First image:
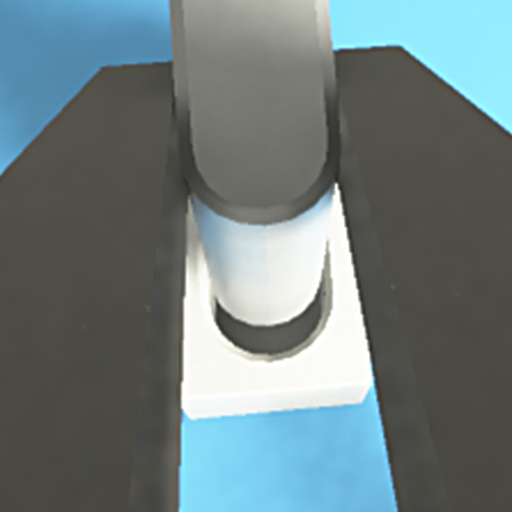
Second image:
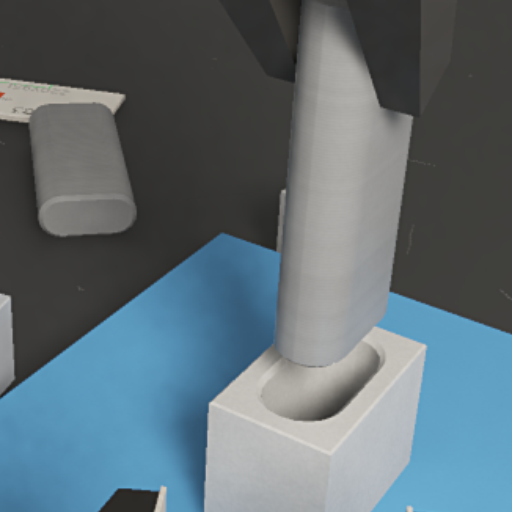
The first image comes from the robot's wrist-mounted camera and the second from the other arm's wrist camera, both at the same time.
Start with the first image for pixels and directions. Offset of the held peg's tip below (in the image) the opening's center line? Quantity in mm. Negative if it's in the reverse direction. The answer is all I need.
-1.7

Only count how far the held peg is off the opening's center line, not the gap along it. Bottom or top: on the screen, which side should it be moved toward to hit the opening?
bottom

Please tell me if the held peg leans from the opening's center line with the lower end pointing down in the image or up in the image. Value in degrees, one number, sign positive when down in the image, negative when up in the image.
-0.2

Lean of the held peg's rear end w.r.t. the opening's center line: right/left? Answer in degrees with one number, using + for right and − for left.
+0.5
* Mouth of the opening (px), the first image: [262, 238]
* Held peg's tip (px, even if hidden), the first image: [260, 212]
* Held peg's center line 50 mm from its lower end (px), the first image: [255, 109]
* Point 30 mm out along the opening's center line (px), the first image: [258, 189]
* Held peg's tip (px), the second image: [330, 329]
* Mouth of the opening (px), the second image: [322, 371]
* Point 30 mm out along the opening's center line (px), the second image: [336, 230]
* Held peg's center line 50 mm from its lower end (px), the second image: [358, 75]
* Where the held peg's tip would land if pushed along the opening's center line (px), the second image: [326, 367]
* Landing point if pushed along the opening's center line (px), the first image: [261, 225]
